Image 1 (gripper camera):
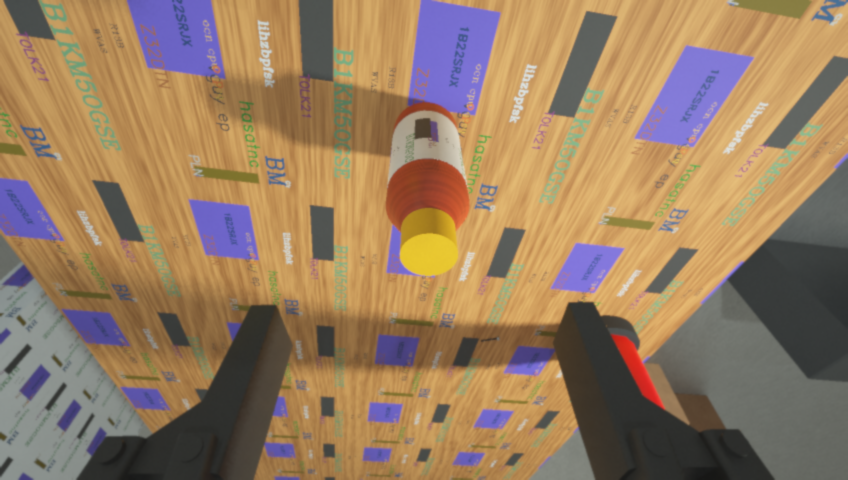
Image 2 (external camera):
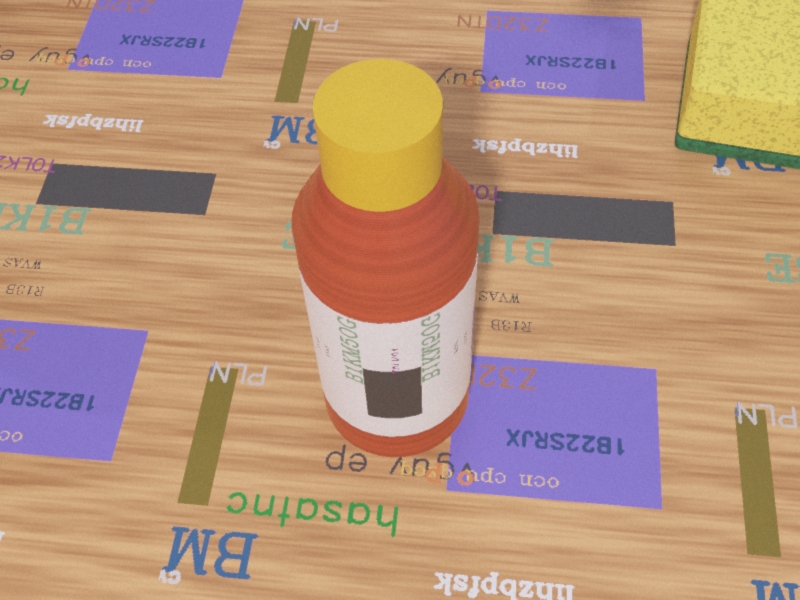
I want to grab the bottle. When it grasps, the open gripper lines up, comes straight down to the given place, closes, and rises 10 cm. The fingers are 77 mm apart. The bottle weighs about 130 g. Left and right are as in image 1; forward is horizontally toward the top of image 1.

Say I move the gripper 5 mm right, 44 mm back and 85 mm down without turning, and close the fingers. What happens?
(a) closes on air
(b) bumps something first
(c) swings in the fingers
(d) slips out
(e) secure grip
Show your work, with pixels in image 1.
Open fingertips: (357, 241) and (504, 240)
Their height above the table: 111 mm
Way in: clear.
The fingers overlap it by 18 mm from their tips.
Width at the pads: 27 mm
Once gripped, the pads press on it head-on.
Weight: about 130 g
Center of mass: (426, 174), 7 mm horizontally from the middle of where it's gripped
The pads can hold that.
Answer: e
